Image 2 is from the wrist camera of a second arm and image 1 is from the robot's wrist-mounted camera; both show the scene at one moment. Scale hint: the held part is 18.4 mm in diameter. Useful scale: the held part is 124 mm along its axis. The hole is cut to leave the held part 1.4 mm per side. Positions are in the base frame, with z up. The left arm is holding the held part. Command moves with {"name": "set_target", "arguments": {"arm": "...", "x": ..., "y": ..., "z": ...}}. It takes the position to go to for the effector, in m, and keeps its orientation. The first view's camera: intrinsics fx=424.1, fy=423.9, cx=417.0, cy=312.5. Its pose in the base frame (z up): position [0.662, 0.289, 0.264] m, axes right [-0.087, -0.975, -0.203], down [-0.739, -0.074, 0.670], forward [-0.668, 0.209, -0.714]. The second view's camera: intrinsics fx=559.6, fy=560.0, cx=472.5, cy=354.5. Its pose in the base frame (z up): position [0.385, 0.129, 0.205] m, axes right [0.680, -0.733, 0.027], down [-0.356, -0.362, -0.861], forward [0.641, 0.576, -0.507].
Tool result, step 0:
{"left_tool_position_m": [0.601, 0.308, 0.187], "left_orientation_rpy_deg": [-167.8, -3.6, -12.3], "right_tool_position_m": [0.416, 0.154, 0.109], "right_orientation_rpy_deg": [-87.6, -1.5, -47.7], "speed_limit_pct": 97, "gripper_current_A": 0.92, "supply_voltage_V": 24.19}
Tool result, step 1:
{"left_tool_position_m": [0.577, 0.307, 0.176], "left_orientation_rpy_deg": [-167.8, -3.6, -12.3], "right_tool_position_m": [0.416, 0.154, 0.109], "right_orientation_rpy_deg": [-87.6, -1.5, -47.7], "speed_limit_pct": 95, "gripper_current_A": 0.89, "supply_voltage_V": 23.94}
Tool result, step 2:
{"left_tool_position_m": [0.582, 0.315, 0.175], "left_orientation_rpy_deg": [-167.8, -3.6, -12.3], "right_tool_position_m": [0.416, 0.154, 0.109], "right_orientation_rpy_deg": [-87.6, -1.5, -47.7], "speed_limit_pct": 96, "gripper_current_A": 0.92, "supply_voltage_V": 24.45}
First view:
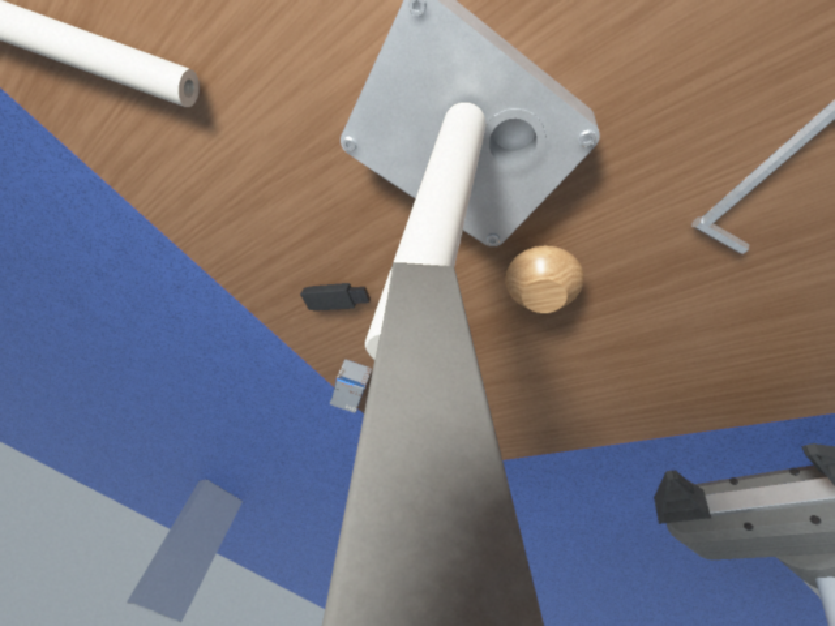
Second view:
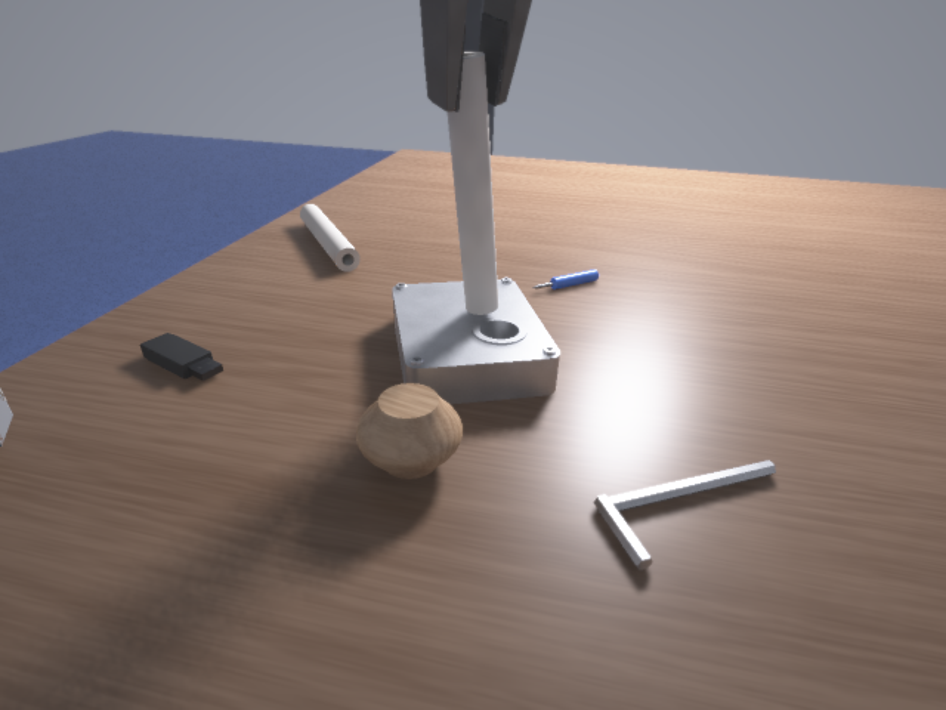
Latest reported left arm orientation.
[-167.8, -3.6, -12.3]

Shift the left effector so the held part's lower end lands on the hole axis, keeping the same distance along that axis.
{"name": "set_target", "arguments": {"arm": "left", "x": 0.572, "y": 0.294, "z": 0.175}}
